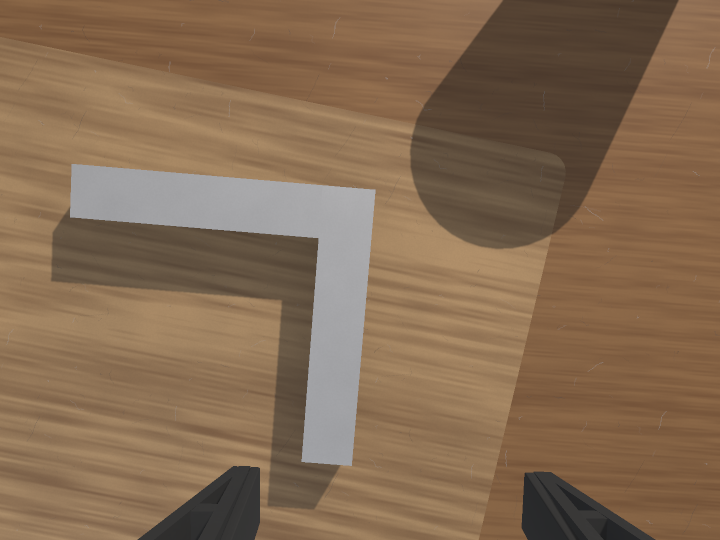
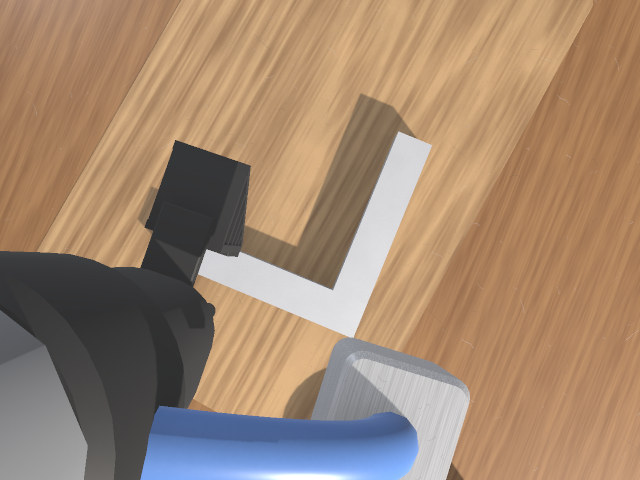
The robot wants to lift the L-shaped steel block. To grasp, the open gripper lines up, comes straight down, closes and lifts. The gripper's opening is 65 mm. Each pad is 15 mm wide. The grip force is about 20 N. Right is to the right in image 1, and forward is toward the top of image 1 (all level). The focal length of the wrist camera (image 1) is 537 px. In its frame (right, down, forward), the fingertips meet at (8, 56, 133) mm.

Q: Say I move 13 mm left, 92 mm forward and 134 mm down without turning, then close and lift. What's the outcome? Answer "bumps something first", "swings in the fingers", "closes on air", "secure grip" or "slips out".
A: bumps something first

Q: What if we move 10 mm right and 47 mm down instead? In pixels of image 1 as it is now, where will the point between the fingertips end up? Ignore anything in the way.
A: (411, 424)

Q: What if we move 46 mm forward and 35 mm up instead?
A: (405, 352)

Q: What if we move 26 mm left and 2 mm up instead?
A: (285, 501)

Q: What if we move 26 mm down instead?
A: (386, 452)

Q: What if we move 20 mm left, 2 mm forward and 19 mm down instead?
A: (317, 456)

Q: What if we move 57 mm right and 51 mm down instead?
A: (547, 418)

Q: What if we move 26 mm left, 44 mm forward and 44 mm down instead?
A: (303, 297)
